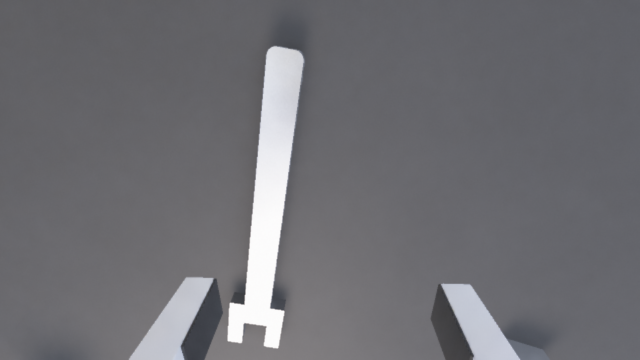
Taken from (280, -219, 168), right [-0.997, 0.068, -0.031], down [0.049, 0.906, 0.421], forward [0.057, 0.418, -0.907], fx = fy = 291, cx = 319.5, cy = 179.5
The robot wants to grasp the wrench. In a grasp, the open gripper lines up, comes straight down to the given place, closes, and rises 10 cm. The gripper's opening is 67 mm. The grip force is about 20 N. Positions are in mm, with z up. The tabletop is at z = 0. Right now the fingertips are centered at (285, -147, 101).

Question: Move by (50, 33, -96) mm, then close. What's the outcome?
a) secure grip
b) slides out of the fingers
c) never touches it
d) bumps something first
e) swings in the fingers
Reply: a
